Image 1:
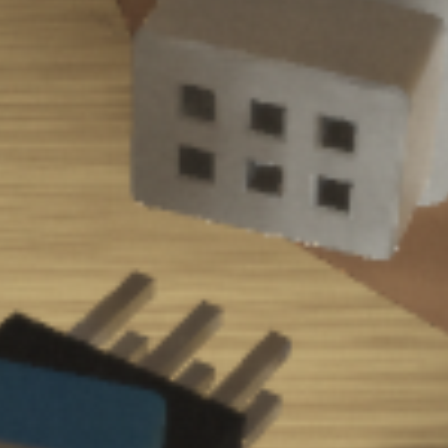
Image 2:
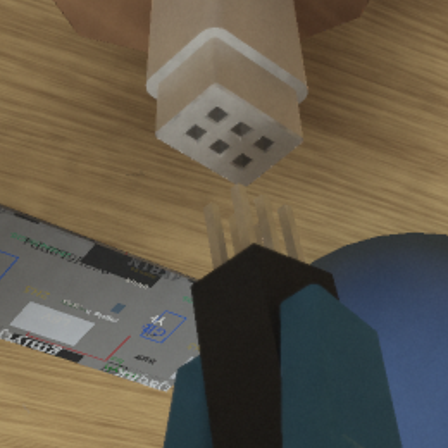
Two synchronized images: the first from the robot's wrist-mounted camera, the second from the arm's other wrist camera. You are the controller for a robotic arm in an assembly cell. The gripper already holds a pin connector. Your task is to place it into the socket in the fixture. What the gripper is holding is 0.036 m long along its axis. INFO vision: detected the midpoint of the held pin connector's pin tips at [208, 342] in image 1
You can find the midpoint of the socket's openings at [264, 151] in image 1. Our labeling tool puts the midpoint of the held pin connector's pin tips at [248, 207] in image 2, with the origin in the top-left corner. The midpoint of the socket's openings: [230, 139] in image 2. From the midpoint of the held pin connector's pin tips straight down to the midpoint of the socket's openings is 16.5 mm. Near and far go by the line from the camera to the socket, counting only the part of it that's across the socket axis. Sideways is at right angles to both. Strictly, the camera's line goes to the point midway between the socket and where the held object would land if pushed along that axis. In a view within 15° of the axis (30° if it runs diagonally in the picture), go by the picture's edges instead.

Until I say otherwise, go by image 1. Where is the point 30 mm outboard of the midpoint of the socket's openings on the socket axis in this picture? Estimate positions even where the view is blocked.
[111, 408]
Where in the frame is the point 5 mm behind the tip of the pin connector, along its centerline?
[168, 383]
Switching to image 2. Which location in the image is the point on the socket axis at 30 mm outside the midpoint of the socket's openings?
[238, 320]
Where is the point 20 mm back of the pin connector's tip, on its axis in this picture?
[279, 357]
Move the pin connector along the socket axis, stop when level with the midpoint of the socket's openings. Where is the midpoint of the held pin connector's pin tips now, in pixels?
[242, 118]
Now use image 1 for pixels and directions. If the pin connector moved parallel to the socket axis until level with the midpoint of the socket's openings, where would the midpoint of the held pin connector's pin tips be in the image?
[283, 209]
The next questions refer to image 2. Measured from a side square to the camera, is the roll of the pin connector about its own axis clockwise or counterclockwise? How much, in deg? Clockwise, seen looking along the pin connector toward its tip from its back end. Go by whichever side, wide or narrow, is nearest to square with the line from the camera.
Counterclockwise, 35.3°
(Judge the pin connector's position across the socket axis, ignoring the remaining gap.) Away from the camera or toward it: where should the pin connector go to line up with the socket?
Away from it
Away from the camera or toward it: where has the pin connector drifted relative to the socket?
Toward it
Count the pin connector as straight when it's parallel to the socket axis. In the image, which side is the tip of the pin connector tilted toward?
Left
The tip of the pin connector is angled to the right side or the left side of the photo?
It is angled to the left side.
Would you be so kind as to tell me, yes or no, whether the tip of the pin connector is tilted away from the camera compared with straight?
No
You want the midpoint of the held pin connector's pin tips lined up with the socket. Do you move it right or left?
Left
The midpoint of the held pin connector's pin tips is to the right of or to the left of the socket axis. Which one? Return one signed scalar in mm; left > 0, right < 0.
-2.1
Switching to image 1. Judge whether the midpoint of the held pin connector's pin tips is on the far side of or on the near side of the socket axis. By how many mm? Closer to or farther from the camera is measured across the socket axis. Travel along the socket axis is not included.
Far side, 3.7 mm
